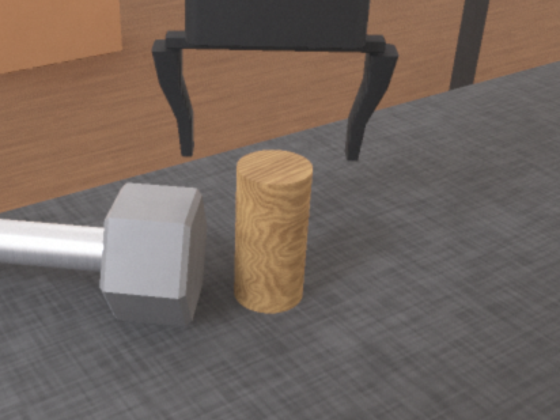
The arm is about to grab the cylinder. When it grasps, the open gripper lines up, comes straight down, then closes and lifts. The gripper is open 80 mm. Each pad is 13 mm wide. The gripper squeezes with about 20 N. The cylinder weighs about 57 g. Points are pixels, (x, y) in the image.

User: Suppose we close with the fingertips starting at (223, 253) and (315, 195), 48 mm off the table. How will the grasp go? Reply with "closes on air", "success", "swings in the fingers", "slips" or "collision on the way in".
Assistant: success
